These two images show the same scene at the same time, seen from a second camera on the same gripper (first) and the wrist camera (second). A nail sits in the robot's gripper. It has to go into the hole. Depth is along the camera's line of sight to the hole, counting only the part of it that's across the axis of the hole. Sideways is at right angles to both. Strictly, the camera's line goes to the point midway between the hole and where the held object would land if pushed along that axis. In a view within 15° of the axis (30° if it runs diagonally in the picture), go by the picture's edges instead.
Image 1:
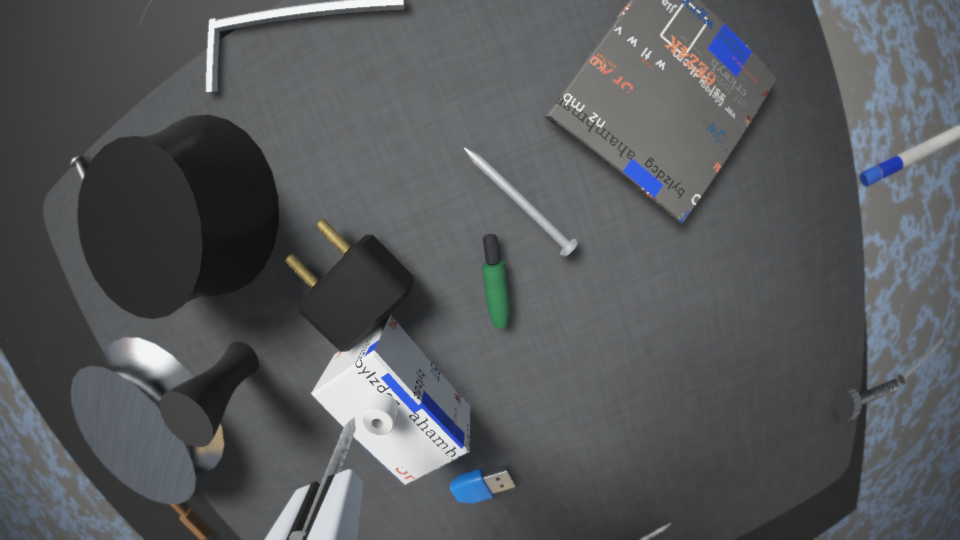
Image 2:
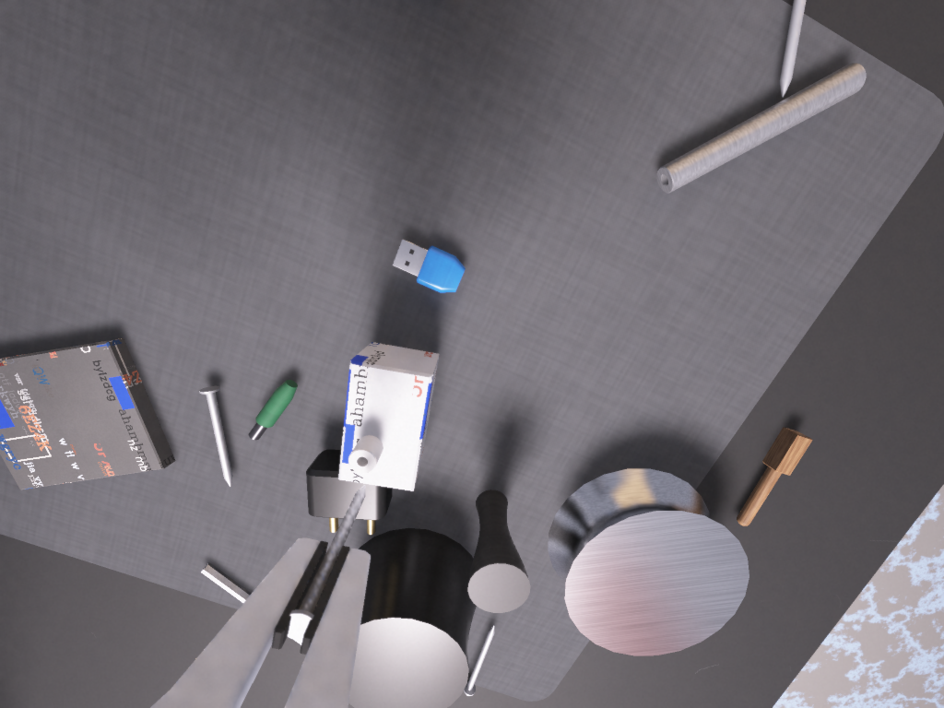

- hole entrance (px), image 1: (377, 423)
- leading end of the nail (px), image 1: (354, 417)
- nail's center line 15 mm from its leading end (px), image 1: (342, 446)
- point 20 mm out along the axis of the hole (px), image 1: (365, 462)
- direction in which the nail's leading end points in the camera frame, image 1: [-0.01, -0.29, 0.96]
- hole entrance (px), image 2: (362, 461)
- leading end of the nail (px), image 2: (364, 485)
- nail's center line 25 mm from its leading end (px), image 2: (341, 535)
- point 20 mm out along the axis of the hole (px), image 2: (344, 495)
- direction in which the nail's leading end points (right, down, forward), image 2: [0.00, -0.26, 0.97]
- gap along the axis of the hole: 3.4 mm
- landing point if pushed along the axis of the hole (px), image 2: (367, 479)
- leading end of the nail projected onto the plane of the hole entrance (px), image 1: (356, 411)
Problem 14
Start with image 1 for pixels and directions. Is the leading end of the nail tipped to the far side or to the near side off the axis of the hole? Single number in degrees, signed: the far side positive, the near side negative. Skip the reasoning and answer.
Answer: 0
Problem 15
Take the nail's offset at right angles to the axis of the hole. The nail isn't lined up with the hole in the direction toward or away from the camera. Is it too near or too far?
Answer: Too near
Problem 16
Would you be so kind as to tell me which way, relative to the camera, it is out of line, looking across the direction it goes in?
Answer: Toward the camera
